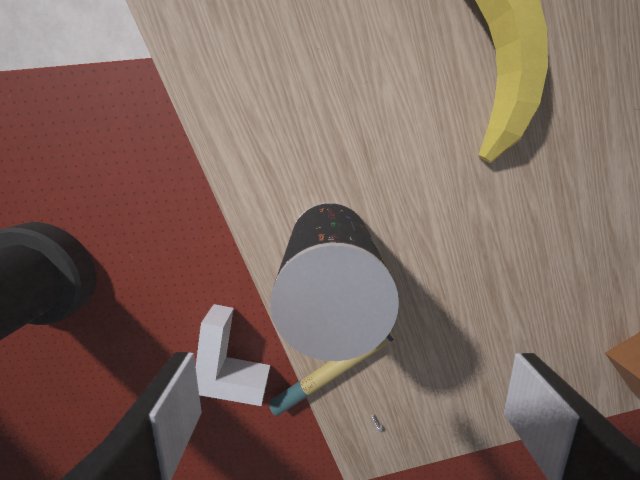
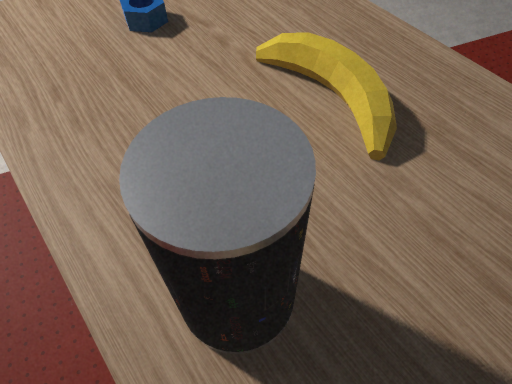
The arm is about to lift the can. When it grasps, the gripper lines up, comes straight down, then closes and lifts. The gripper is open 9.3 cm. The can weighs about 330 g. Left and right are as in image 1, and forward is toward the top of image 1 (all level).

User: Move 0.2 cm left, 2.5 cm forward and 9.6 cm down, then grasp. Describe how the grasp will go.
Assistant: It slips out as the fingers close.

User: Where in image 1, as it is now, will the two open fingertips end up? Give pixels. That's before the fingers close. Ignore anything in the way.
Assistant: (252, 225) and (418, 225)

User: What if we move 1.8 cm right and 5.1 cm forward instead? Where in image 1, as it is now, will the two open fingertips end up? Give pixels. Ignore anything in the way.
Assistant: (248, 216) and (614, 216)

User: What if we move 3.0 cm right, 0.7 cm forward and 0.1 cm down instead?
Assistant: (296, 360) and (610, 361)

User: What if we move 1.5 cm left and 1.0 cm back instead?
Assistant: (153, 410) and (454, 411)

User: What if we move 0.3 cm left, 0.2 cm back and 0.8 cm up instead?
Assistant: (176, 408) and (510, 409)

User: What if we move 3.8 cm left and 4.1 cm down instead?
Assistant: (143, 314) and (364, 315)

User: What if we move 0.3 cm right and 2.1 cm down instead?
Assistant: (227, 342) and (484, 342)
